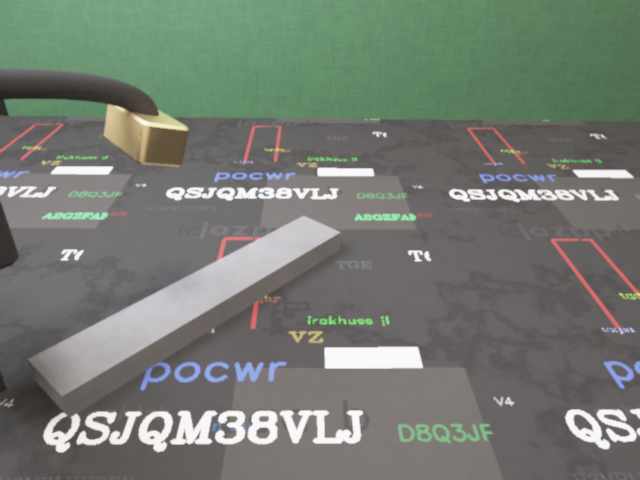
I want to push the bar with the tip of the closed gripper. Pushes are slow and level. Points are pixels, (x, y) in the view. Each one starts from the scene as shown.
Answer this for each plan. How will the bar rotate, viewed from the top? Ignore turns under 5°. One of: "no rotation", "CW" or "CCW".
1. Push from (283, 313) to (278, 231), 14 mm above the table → CCW
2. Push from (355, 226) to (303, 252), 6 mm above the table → no rotation
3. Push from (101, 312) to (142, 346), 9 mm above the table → CCW
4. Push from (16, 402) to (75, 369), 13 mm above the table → no rotation
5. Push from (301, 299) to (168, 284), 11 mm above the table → CCW
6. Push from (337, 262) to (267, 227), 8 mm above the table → CCW
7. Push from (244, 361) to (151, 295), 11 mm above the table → CW
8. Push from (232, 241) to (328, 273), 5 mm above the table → CW
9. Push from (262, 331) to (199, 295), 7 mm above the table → CW
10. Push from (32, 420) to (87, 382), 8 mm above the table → no rotation
